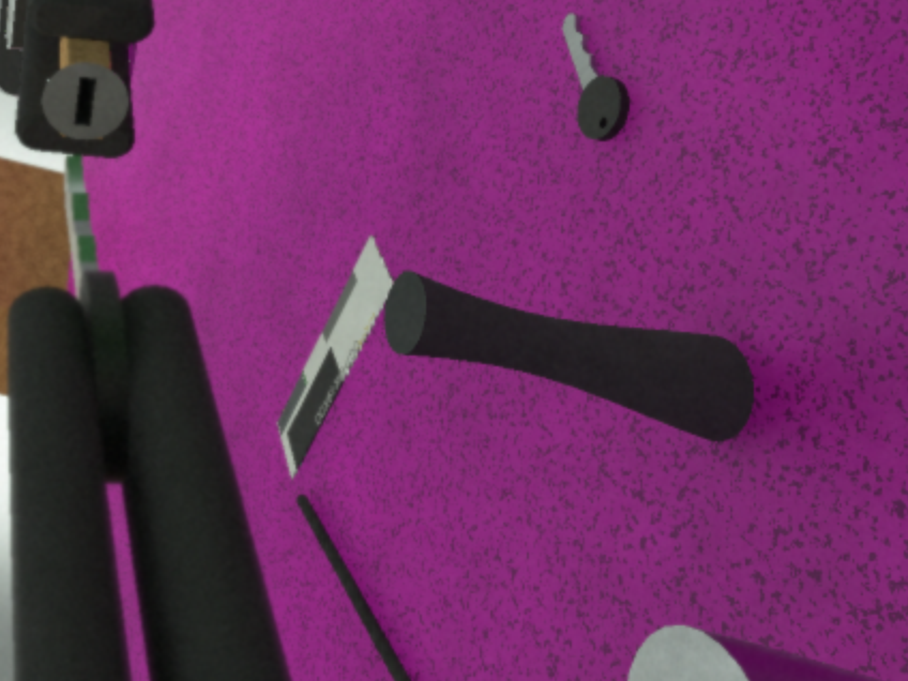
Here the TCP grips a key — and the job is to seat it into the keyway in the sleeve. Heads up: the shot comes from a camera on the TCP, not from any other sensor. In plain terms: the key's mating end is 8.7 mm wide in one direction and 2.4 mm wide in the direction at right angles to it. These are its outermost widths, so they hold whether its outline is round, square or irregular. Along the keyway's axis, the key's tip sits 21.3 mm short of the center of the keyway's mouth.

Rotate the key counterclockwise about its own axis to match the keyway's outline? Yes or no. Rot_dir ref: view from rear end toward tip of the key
no

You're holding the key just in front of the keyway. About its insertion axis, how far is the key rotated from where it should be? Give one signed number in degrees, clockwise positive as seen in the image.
-5°

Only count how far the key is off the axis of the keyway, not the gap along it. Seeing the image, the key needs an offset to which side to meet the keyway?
The right

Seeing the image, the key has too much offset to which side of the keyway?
The left

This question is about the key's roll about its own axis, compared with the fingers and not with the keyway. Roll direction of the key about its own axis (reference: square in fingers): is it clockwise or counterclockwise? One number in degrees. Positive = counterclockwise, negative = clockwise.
0

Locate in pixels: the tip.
[72, 167]

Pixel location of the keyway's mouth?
[85, 101]

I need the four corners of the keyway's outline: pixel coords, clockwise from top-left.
[79, 76], [96, 78], [90, 126], [73, 124]

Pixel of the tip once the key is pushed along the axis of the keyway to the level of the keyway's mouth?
[70, 102]

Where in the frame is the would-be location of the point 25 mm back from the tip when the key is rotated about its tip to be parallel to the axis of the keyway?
[74, 267]
